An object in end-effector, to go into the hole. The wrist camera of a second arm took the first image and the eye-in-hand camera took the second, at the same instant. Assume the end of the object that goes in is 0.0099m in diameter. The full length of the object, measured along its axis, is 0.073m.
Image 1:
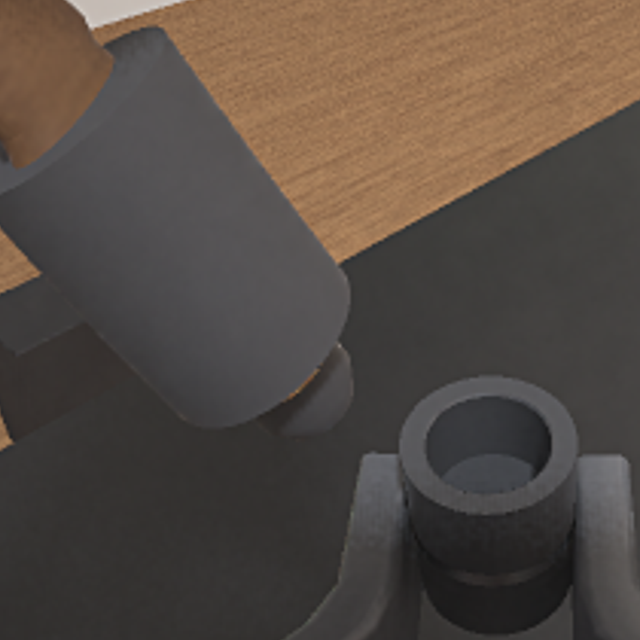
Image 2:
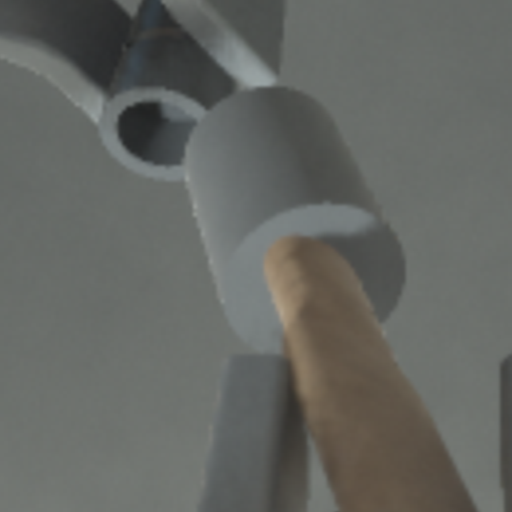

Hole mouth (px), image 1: (488, 441)
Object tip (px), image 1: (316, 404)
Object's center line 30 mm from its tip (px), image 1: (95, 147)
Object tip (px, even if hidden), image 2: (249, 121)
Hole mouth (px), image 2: (159, 135)
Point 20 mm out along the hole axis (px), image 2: (126, 254)
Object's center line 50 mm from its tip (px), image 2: (360, 391)
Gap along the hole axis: 4.7 mm
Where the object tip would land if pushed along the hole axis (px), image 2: (254, 95)
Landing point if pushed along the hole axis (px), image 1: (325, 438)

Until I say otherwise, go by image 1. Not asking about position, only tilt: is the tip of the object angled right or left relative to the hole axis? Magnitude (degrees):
Right, 24°

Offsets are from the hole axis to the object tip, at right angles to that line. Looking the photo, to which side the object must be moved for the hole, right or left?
Right

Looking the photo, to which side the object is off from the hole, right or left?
Left
